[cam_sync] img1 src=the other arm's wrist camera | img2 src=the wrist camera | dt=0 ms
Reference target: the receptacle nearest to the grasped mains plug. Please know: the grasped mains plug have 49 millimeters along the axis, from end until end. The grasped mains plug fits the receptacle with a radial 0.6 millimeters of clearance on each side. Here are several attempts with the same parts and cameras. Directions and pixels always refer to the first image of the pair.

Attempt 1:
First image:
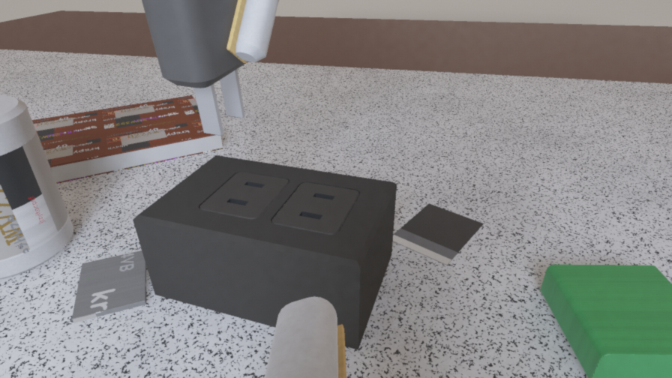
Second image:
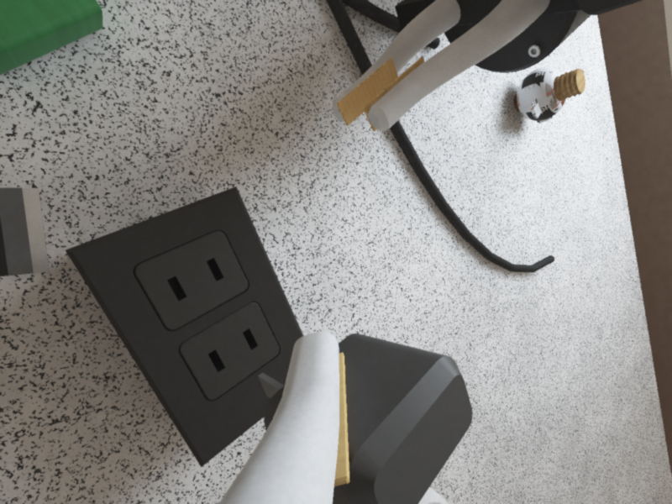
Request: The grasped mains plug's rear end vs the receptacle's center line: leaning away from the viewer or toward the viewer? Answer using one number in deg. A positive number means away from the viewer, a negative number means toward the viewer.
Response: -4
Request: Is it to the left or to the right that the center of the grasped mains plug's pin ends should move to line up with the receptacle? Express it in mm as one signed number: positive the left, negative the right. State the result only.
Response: -4
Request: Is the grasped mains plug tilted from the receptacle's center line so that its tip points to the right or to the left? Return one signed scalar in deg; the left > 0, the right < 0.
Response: -3
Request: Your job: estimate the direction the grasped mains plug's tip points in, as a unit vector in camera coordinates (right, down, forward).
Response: [0.04, 0.82, 0.57]

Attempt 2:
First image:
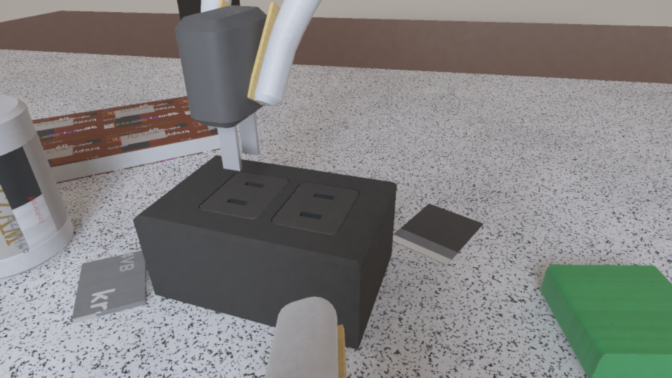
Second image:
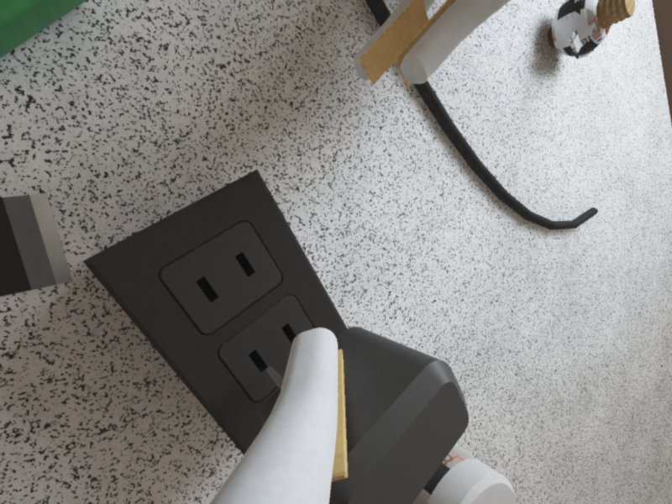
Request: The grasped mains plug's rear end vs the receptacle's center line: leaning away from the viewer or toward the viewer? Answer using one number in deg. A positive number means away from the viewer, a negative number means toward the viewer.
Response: 0
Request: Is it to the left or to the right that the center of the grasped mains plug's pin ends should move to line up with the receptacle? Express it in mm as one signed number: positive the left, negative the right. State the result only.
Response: 0
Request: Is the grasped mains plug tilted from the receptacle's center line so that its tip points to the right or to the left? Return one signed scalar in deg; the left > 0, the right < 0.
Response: 0
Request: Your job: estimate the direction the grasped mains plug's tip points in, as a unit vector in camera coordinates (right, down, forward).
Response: [0.01, 0.86, 0.50]

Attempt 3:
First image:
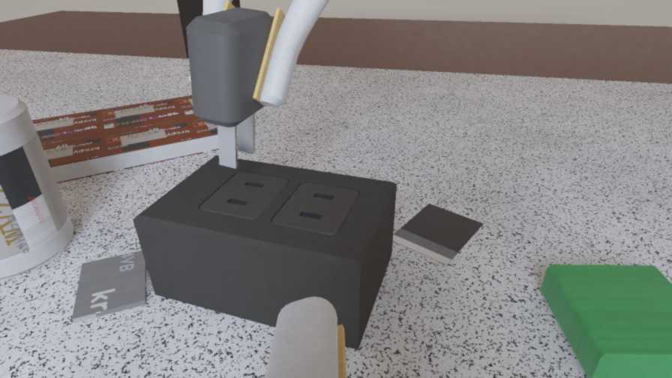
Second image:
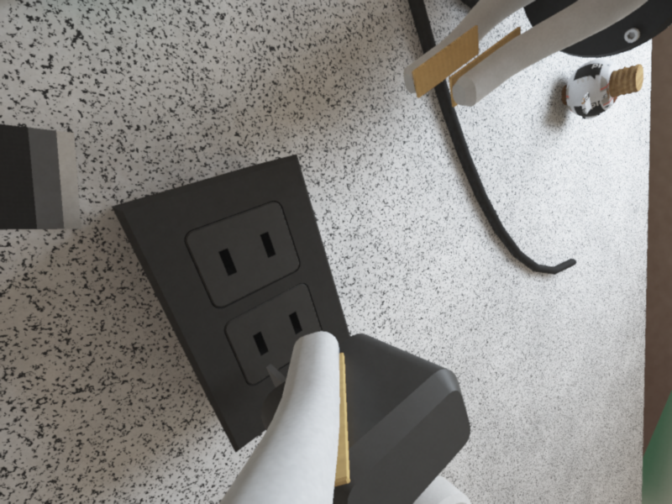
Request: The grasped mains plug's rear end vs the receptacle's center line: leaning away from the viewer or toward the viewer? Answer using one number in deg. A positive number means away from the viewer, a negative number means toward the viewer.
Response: -2
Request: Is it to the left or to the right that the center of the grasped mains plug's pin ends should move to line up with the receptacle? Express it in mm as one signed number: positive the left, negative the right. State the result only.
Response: -1
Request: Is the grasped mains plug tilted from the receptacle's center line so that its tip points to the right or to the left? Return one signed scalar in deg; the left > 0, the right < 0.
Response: 5
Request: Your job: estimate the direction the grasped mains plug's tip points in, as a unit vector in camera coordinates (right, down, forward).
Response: [-0.09, 0.86, 0.51]

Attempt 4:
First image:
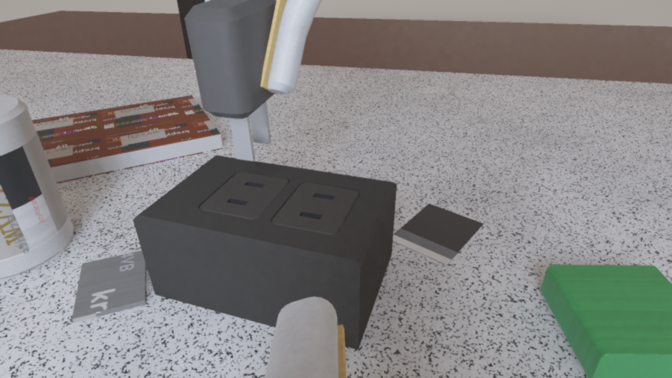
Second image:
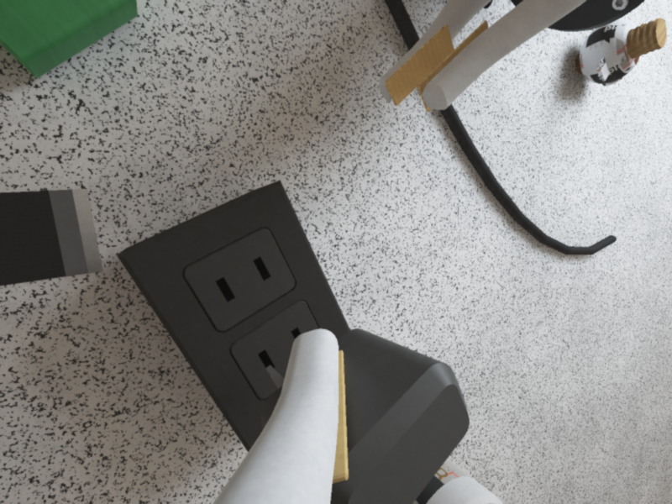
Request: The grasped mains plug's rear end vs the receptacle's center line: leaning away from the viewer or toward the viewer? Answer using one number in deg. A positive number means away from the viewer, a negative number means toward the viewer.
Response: -2
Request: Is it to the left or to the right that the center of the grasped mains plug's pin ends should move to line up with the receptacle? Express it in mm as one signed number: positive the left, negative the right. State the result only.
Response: 5
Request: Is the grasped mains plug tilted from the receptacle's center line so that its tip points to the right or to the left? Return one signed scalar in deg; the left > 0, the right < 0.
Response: -1
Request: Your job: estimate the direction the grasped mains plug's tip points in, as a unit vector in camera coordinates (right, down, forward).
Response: [0.03, 0.84, 0.54]

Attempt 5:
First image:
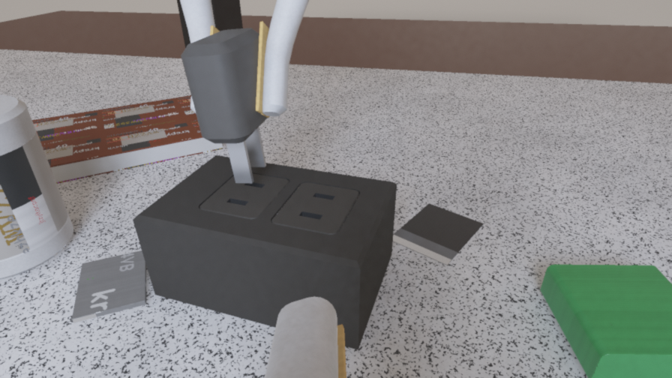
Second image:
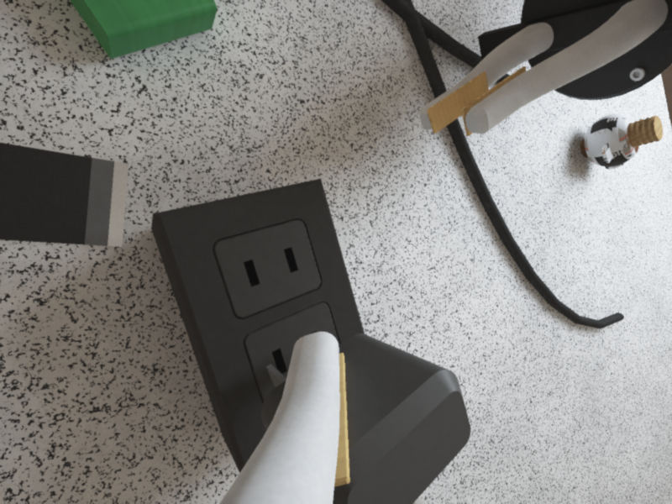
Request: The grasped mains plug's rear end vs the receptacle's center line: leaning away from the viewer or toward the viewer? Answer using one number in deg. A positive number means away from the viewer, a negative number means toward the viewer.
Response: 3
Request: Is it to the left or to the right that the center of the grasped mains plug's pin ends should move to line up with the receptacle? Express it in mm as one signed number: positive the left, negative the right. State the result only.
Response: 3
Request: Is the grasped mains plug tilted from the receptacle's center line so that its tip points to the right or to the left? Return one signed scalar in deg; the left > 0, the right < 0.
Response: -5
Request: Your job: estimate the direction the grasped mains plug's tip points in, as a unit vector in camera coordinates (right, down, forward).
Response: [0.10, 0.87, 0.47]
